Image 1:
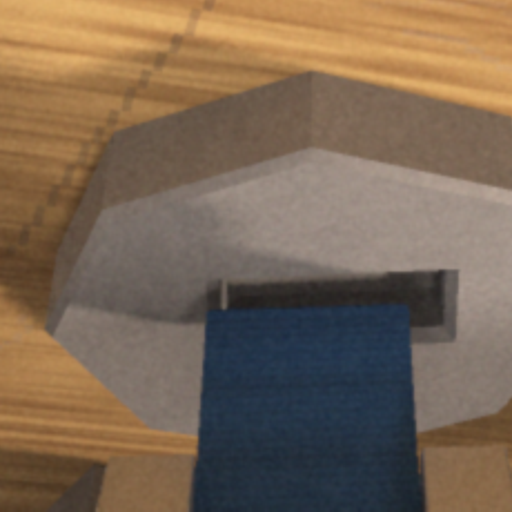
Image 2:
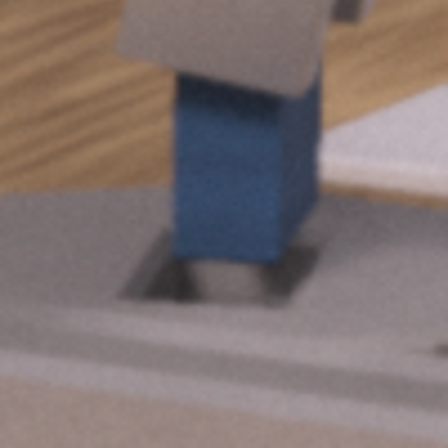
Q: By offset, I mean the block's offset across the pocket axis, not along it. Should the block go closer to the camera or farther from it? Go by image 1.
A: Farther
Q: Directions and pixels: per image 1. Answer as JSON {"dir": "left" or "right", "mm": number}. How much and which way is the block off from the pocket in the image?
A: {"dir": "left", "mm": 2.1}
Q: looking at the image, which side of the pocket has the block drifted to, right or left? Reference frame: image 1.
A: left
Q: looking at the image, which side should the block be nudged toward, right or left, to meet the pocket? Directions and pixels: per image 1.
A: right
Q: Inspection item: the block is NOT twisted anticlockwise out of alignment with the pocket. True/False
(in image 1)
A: True
